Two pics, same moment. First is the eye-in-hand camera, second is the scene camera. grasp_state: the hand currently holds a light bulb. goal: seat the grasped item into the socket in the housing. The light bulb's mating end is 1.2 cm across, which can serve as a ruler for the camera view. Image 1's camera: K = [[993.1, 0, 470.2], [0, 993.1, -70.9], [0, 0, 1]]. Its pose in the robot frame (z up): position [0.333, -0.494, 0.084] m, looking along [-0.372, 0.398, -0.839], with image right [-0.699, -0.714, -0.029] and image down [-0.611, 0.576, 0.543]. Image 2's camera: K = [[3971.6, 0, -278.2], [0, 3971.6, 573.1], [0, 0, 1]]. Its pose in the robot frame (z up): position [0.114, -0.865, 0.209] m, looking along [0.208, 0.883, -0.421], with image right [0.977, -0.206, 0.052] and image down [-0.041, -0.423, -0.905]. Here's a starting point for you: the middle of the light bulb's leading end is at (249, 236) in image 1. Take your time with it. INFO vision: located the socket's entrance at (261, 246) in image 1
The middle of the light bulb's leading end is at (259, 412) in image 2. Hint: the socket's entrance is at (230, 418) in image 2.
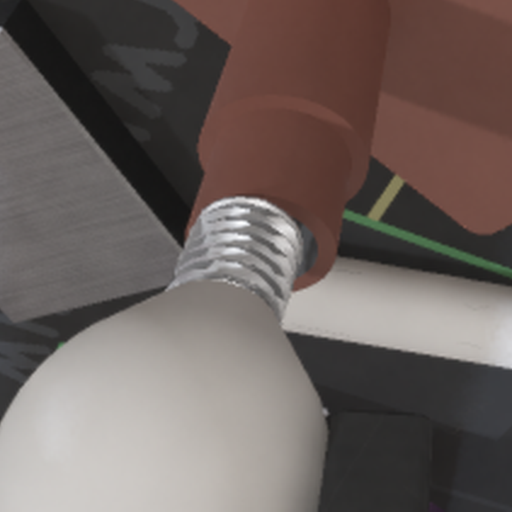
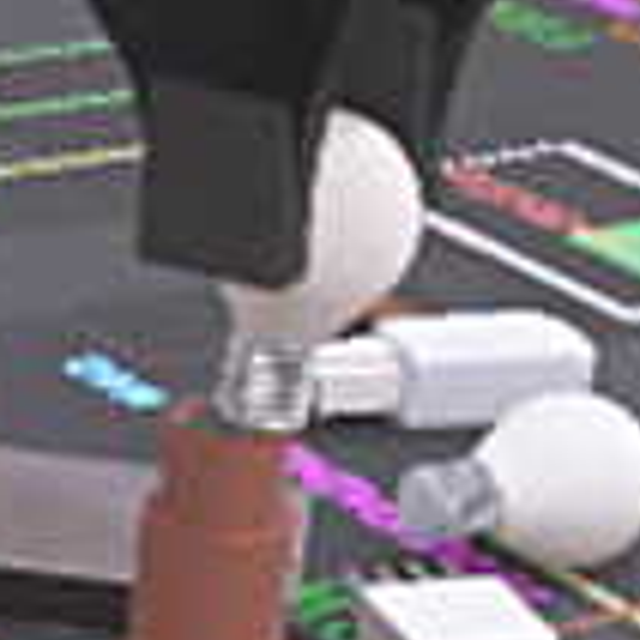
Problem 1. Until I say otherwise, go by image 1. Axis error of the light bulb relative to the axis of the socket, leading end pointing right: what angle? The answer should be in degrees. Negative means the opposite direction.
3

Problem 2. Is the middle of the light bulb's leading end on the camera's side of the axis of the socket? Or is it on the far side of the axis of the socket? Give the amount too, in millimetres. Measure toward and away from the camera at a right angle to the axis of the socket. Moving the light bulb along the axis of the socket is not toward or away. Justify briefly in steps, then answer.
Image 1: leading end at (249, 236), socket at (261, 246)
Image 2: leading end at (259, 412), socket at (230, 418)
Let g be the gap along the axis, d the offset away from image 1's camera, and s the offset to the right in image 1
s ≈ -1.5 mm
In image 1 it looks -0.7 mm out along the axis: 0.79 g + 0.62 d = -0.7
In image 2 it looks 3.6 mm across the axis (right is positive): -0.77 d - 0.64 s = 3.6
Solving: g = 1.8 mm, d = -3.4 mm
So: camera's side, 3.4 mm

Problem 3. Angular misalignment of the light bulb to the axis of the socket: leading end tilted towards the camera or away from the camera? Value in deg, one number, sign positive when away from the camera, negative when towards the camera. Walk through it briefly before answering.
If it were straight, the light bulb would be seen about 52° from end-on
It's seen about 45° from end-on
Its rear end leans 52 - 45 = 7° towards the camera, so its leading end points away from the camera
So: 7
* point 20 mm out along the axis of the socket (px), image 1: (216, 421)
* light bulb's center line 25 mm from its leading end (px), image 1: (173, 450)
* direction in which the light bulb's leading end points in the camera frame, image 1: [0.05, -0.44, 0.90]
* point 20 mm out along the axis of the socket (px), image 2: (246, 274)
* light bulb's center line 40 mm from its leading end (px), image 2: (333, 126)
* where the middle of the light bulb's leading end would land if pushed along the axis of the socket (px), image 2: (258, 425)
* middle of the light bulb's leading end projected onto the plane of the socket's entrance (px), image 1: (253, 222)
